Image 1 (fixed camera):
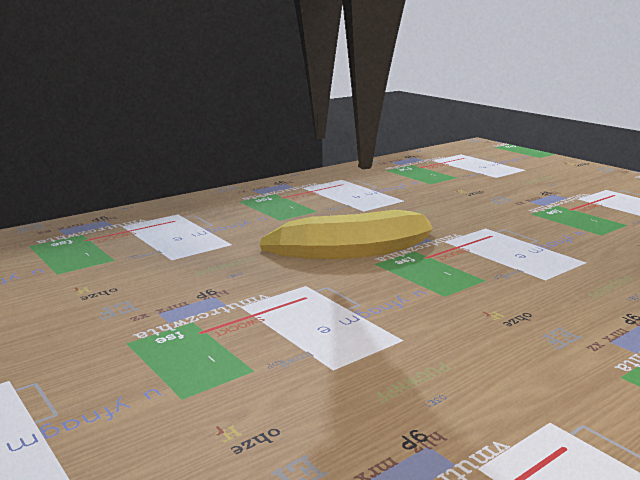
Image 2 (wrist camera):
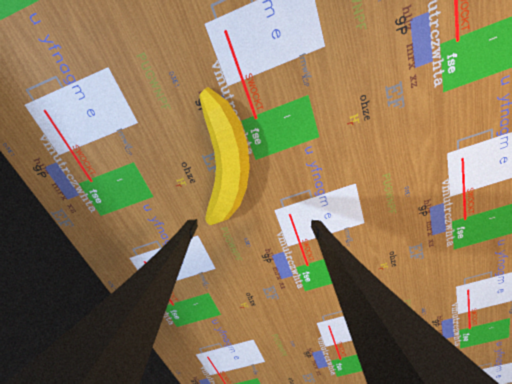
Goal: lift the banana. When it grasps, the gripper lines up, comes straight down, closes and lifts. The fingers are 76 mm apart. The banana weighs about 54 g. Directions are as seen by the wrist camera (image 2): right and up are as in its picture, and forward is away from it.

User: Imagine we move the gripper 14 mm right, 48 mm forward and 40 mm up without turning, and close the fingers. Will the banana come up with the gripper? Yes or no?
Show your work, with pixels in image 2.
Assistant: Open fingertips: [227, 169] and [314, 169]
Their height above the table: 17 mm
Way in: a finger hits the banana at [226, 170].
Answer: No

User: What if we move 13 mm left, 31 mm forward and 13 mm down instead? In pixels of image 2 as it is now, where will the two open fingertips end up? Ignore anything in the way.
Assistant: [191, 233] and [286, 233]

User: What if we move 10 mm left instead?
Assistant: [182, 222] and [295, 223]

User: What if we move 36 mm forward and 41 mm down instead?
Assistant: [208, 266] and [300, 266]
